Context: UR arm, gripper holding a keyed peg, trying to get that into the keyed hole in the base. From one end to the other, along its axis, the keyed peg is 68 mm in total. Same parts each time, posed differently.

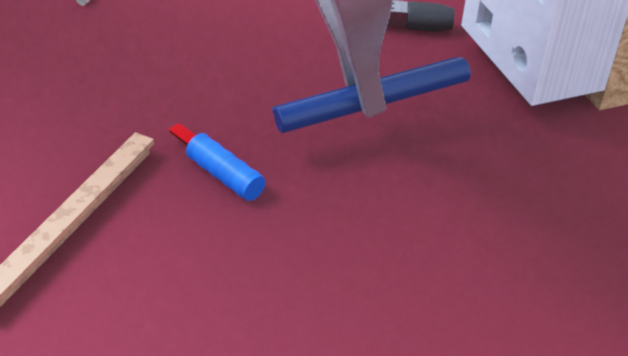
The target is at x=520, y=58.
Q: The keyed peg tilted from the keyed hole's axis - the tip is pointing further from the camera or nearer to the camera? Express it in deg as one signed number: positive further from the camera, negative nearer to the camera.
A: 0.0

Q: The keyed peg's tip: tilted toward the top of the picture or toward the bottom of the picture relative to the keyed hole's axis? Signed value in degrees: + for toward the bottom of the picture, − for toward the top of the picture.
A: -4.0
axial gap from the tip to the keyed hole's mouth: 21.4 mm

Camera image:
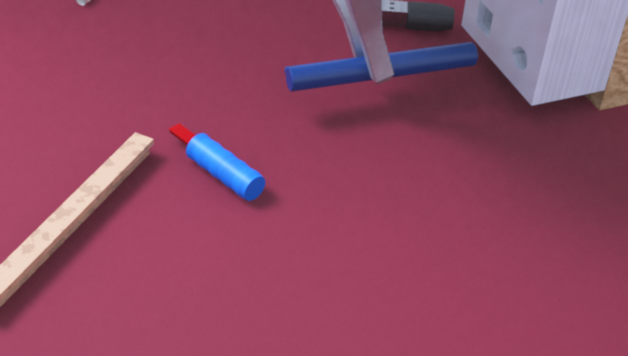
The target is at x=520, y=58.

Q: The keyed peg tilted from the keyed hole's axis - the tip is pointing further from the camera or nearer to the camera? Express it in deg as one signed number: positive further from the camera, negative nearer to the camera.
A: -1.7

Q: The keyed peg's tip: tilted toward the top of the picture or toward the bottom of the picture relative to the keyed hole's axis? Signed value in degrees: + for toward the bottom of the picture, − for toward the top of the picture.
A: 2.6
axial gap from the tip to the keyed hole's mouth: 10.9 mm
